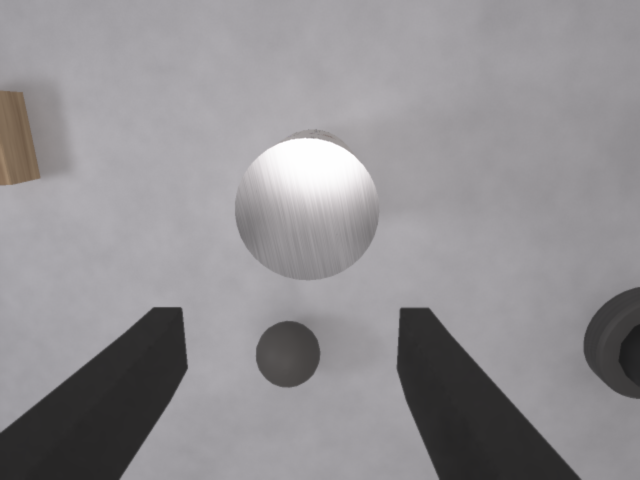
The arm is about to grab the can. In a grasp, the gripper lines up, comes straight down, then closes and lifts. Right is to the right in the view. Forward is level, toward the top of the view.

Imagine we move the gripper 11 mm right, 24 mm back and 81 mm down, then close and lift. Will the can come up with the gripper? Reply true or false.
false
